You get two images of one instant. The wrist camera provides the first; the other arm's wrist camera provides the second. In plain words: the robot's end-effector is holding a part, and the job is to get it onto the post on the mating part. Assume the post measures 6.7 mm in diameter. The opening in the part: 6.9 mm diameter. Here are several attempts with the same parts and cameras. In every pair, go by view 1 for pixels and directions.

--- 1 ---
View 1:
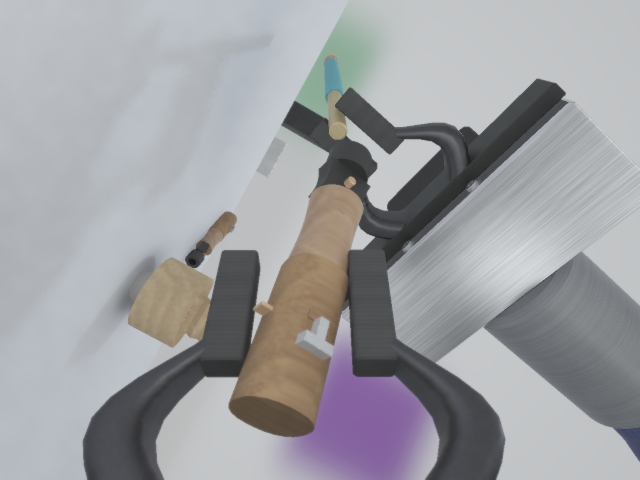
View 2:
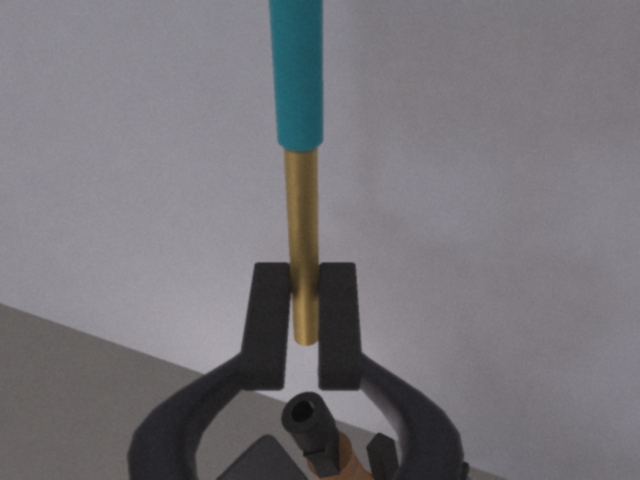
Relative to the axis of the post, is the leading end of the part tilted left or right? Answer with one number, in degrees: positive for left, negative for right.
-15

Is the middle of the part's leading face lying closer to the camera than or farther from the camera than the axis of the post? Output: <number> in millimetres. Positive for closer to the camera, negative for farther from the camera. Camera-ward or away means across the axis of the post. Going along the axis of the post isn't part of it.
-0.7

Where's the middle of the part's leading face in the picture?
(350, 158)

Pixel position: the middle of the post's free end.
(338, 131)

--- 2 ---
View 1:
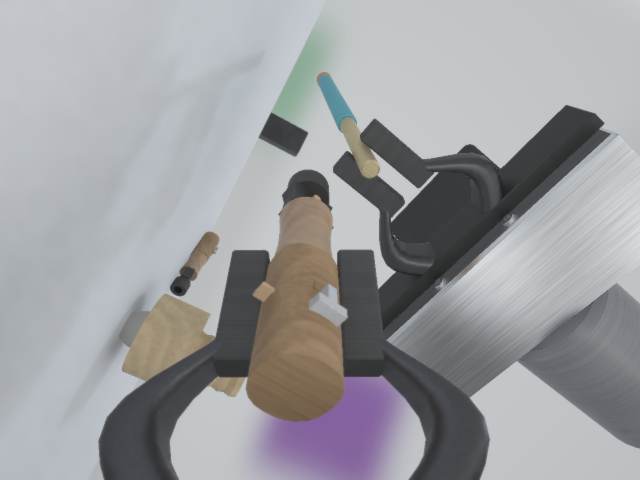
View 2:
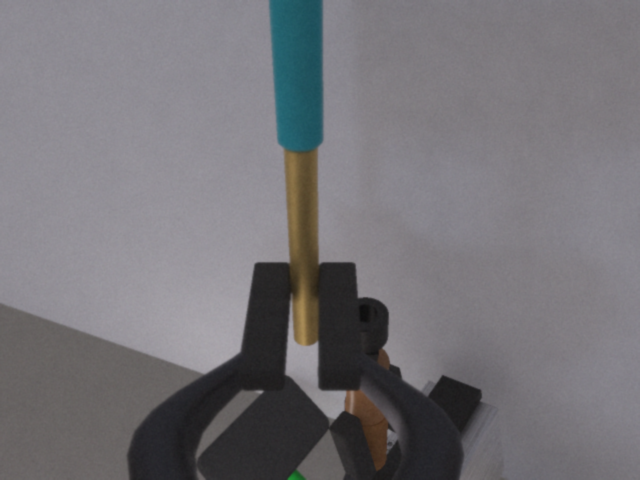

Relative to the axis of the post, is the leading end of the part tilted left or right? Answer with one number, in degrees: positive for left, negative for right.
-5

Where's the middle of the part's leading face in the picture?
(308, 188)

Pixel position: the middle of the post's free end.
(370, 169)

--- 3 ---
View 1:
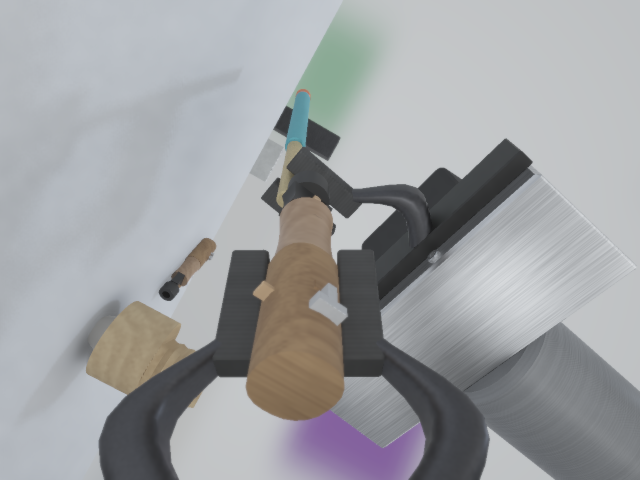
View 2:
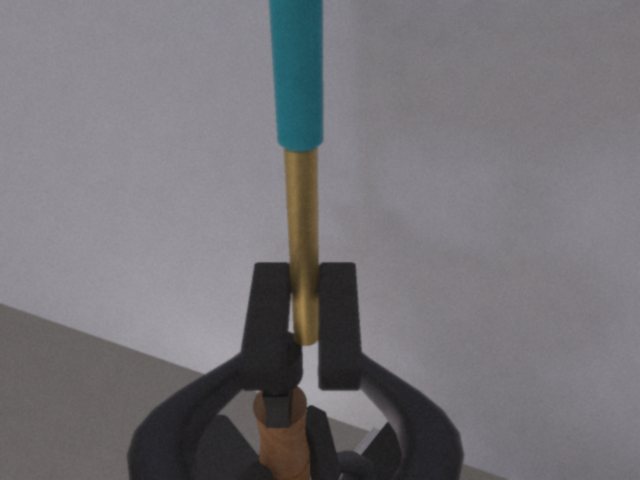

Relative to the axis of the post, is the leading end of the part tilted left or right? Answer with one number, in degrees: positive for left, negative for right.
0

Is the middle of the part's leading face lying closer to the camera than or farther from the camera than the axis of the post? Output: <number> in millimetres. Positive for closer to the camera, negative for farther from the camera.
4.8

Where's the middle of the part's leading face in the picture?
(308, 189)

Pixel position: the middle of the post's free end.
(286, 200)

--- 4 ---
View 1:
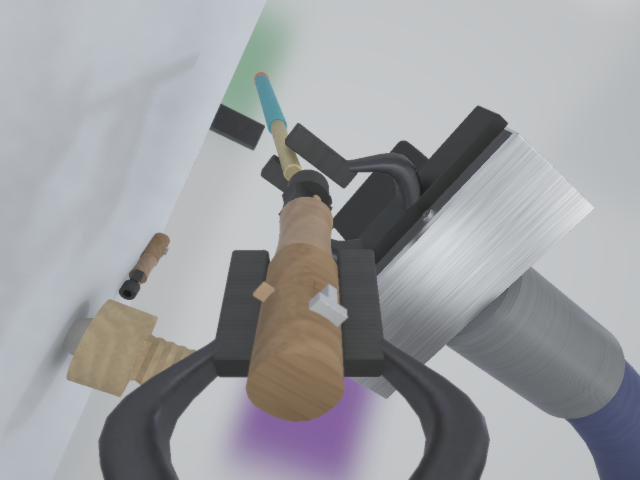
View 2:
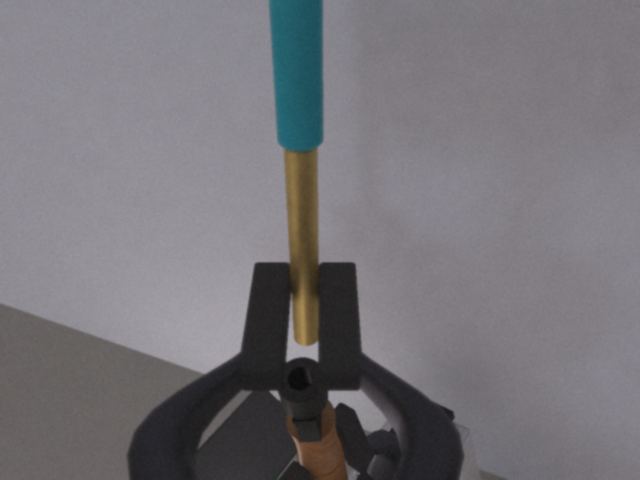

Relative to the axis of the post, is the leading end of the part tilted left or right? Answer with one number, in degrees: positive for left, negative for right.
-10

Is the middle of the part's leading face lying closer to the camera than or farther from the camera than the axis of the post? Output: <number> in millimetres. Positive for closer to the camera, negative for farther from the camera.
-1.0

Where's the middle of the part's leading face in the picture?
(308, 188)

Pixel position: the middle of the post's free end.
(293, 173)

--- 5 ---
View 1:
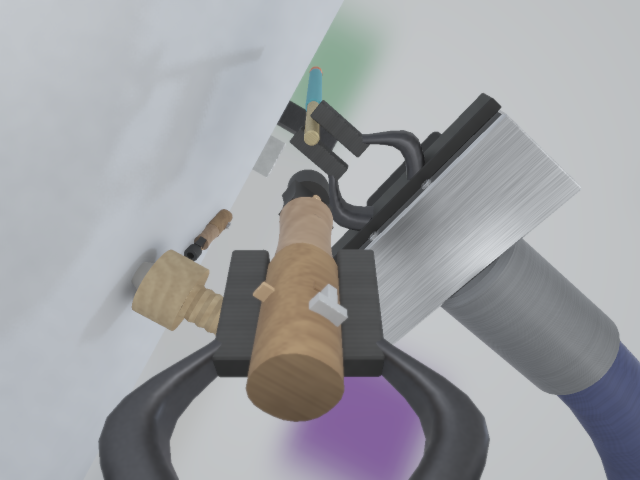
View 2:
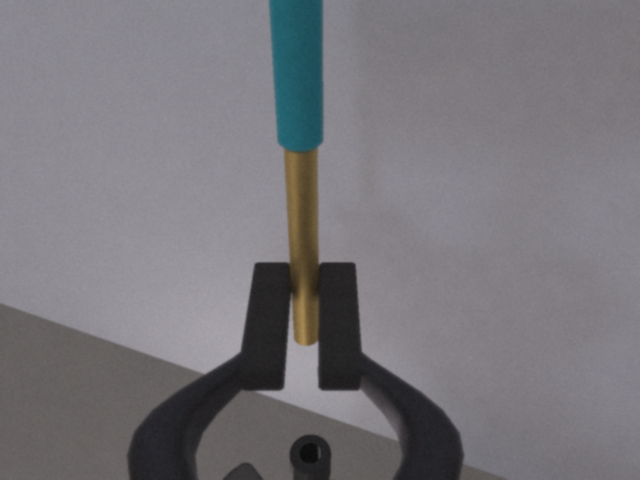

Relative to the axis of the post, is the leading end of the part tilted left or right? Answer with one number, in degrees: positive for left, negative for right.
0

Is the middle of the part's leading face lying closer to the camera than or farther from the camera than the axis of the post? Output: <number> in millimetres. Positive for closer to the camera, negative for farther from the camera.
0.0

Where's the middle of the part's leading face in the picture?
(308, 188)

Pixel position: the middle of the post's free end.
(311, 138)
